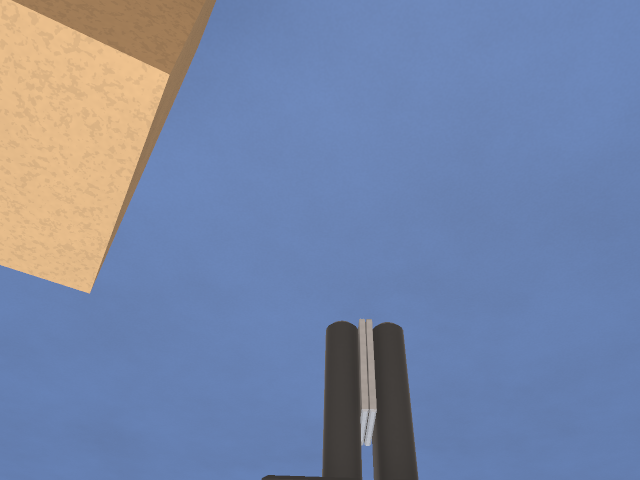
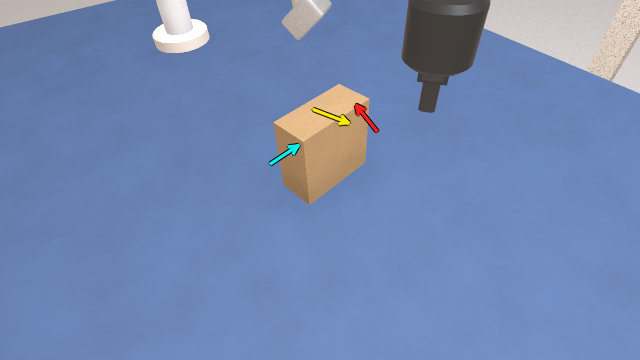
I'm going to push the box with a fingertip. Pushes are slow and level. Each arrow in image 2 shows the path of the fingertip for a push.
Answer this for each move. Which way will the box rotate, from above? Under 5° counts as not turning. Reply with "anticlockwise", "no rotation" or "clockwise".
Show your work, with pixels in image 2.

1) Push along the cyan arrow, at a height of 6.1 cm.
Center of mass: (324, 144)
Path: (270, 163) to (297, 145)
Looking along the push, its line passes 0.1 cm right of the center of mass.
That leaves almost no lever to turn it.
Answer: no rotation
